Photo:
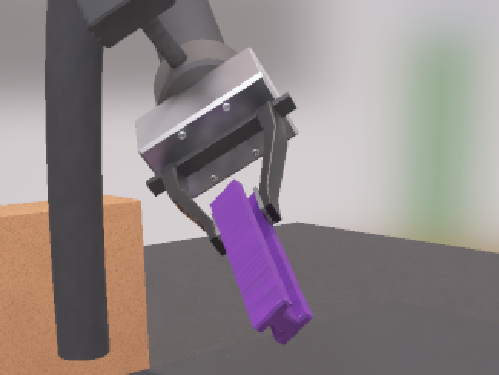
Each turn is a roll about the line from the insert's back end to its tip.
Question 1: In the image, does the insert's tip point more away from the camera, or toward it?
toward
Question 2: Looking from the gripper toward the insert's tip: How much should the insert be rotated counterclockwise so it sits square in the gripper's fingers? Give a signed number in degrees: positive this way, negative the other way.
17
